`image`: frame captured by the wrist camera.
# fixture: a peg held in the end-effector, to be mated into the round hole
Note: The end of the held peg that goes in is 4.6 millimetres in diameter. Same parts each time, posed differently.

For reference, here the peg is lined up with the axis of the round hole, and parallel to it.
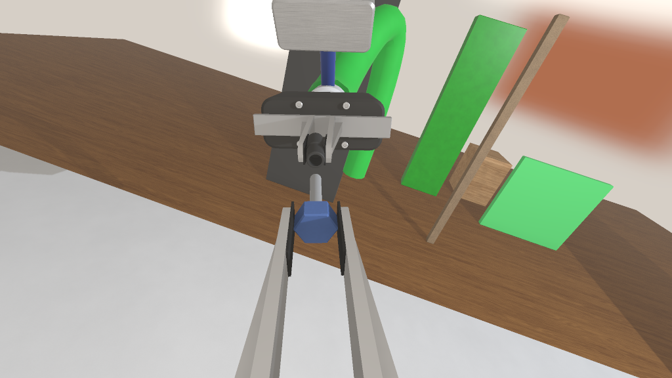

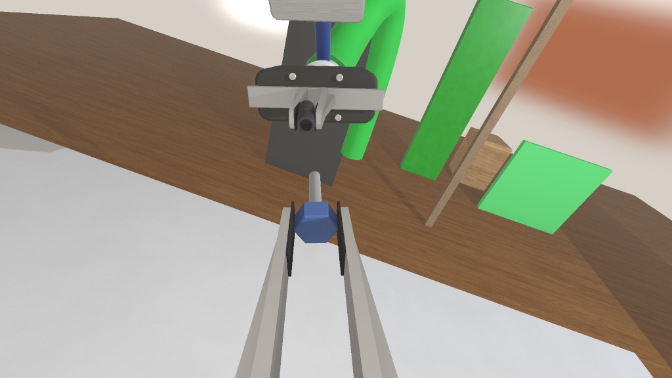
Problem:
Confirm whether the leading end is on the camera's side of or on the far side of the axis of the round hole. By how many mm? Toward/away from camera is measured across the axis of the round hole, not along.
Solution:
Far side, 8.6 mm
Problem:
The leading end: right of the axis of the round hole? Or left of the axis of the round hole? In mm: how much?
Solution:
Right, 4.6 mm
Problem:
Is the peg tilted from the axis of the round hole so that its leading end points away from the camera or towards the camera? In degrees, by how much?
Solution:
0°
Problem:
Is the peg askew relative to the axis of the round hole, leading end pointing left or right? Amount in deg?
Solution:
Left, 1°
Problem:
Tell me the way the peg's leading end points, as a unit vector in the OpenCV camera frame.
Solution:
[-0.06, -0.61, 0.79]

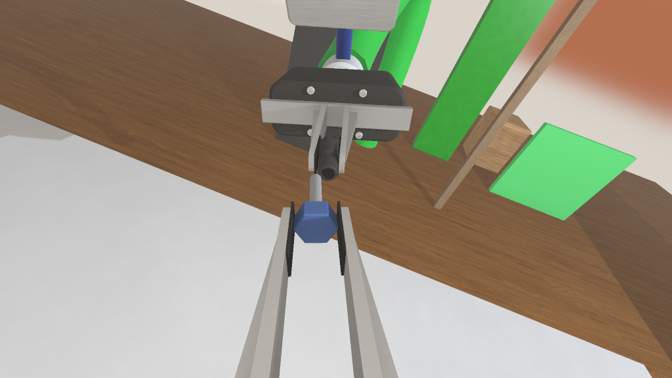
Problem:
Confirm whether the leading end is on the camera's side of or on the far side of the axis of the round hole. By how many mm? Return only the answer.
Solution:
Far side, 0.4 mm
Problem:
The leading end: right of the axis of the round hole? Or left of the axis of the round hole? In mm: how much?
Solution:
Left, 5.0 mm
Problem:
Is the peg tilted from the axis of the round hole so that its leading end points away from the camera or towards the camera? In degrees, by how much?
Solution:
Away, 9°
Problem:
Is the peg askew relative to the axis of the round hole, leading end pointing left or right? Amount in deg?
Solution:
Left, 2°
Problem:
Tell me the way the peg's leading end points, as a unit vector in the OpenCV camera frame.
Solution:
[-0.05, -0.57, 0.82]

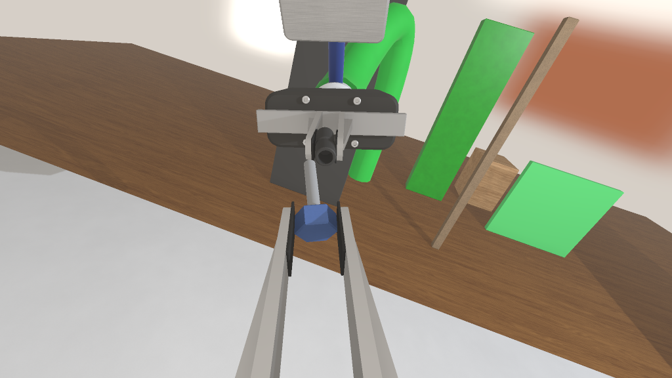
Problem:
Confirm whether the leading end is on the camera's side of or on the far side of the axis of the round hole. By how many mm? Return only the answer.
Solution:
Far side, 1.1 mm
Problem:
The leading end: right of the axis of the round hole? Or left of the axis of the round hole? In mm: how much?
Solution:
Left, 6.5 mm
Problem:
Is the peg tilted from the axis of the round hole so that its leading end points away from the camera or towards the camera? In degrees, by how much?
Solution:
Towards, 19°
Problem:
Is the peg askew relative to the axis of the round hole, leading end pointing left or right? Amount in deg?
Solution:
Left, 6°
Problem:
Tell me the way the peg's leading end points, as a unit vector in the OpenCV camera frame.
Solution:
[-0.12, -0.79, 0.59]

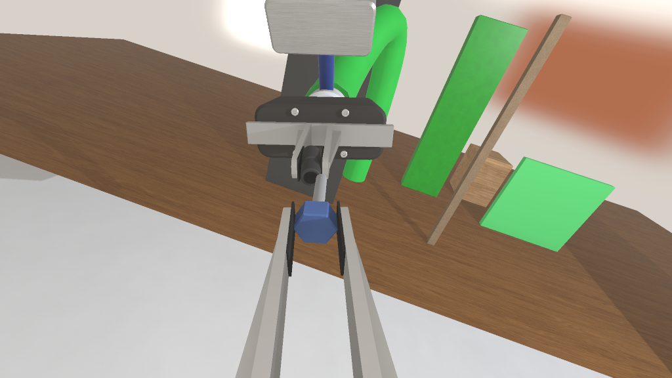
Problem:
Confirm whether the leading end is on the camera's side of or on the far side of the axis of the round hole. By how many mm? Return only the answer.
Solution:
Camera's side, 0.1 mm
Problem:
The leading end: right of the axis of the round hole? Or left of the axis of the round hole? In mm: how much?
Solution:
Right, 4.6 mm
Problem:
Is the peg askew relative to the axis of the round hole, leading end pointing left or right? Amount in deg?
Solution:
Right, 5°
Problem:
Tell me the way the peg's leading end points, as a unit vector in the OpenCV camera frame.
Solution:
[0.04, -0.57, 0.82]

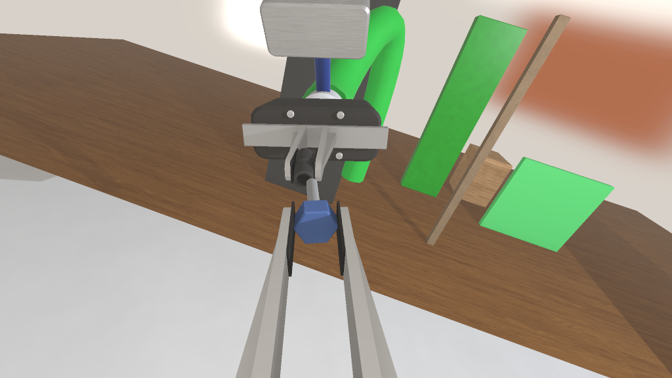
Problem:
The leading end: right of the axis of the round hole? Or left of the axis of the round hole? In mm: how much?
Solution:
Right, 3.5 mm
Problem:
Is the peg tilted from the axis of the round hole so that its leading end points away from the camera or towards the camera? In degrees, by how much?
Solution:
Away, 5°
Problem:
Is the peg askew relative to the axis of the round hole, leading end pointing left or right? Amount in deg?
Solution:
Left, 3°
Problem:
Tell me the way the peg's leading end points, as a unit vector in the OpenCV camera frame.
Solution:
[-0.11, -0.49, 0.86]

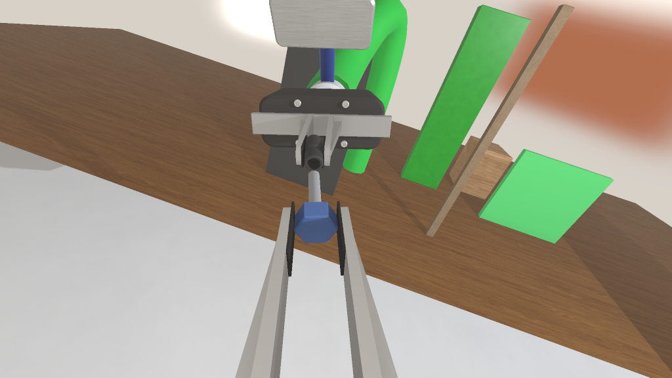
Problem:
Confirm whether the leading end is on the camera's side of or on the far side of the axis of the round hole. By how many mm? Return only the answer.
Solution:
Camera's side, 2.6 mm
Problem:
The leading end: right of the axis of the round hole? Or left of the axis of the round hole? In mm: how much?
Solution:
0.0 mm
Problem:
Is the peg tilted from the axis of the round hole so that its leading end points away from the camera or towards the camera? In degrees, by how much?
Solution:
Towards, 2°
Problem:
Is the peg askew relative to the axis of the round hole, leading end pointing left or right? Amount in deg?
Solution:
Left, 2°
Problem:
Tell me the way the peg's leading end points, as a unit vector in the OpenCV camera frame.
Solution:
[-0.07, -0.62, 0.78]

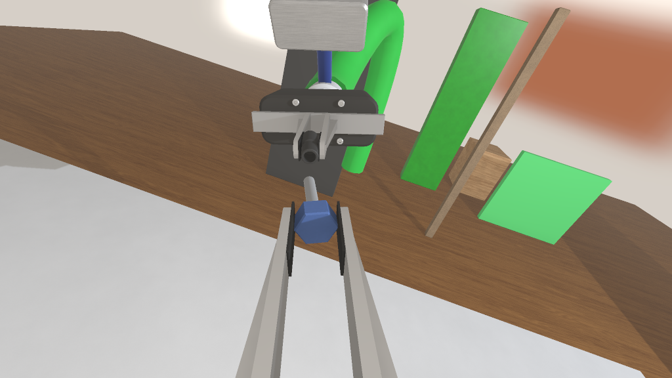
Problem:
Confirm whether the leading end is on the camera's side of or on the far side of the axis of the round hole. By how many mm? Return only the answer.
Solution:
Camera's side, 2.1 mm
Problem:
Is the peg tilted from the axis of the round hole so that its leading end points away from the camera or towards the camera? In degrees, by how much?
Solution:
Away, 4°
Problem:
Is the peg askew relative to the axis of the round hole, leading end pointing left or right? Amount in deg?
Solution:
Left, 6°
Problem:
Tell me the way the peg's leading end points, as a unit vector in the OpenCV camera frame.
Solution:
[-0.15, -0.52, 0.84]
